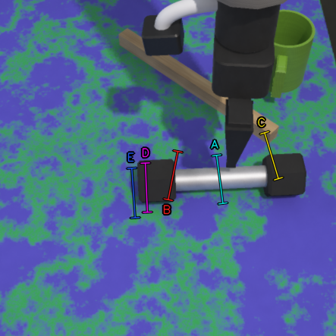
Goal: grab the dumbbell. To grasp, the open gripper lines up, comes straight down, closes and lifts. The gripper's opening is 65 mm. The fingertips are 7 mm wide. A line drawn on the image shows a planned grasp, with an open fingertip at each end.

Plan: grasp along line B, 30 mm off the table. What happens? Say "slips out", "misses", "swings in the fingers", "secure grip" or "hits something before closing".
slips out
